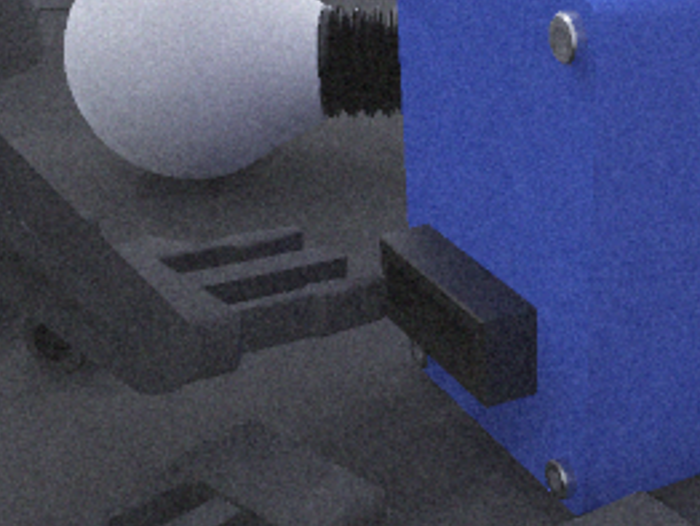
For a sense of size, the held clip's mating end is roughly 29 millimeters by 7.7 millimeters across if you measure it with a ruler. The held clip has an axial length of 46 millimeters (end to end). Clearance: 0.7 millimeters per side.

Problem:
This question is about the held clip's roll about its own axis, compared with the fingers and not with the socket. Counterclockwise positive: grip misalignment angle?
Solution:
-6°
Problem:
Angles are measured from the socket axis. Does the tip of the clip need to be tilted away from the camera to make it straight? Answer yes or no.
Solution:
no
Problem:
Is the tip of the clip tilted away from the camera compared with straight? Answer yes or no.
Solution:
yes
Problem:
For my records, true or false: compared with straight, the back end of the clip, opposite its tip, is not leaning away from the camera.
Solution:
True
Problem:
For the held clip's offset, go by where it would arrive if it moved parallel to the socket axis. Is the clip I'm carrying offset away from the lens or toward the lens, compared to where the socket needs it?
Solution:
It's offset away from the lens.
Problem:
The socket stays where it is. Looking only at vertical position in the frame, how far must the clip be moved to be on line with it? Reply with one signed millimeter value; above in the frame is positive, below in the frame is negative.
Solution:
-11.1 mm
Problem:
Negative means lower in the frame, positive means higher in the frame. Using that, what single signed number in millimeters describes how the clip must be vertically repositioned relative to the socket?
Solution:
-11.1 mm
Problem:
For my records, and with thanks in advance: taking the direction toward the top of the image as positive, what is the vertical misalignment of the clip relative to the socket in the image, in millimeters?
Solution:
+11.1 mm
